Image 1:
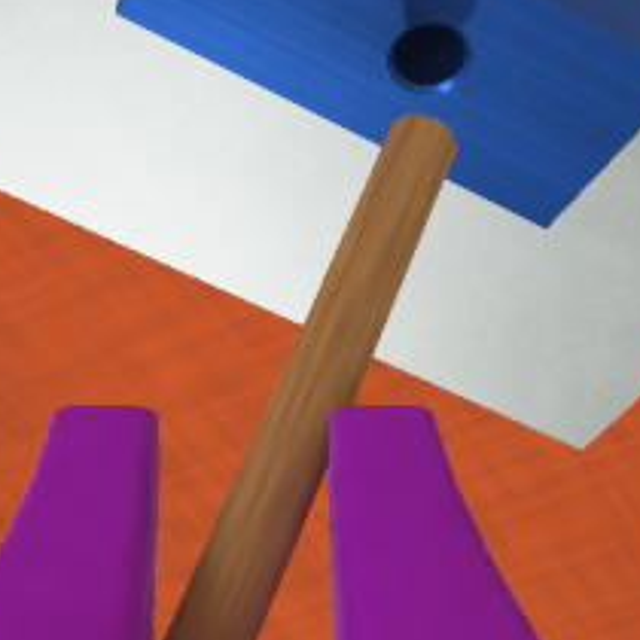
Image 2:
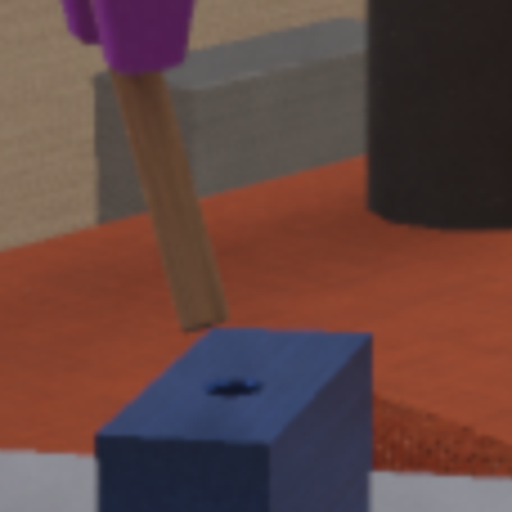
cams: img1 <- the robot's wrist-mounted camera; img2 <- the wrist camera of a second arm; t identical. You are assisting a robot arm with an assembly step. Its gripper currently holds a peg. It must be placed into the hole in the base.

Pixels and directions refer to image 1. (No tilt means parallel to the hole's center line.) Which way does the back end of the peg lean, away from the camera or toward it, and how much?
Away from the camera, 7 degrees.
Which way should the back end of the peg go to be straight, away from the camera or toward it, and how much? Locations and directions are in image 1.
Toward the camera, 7 degrees.
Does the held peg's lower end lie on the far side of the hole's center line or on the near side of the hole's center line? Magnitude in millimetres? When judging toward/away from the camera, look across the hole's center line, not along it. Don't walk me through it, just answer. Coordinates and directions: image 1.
far side, 2.2 mm
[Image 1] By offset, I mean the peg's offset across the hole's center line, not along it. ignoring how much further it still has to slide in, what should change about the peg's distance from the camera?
make it closer
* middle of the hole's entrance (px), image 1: [429, 59]
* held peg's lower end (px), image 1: [424, 136]
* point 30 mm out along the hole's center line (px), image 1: [466, 355]
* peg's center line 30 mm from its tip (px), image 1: [275, 486]
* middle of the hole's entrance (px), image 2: [233, 387]
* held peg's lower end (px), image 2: [206, 327]
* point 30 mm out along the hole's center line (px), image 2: [228, 70]
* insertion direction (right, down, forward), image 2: [0.07, 0.90, 0.42]
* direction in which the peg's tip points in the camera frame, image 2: [0.28, 0.96, 0.09]
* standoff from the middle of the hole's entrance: 6.0 mm
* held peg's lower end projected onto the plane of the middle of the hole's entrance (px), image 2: [207, 388]
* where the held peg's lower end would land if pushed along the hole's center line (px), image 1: [418, 86]
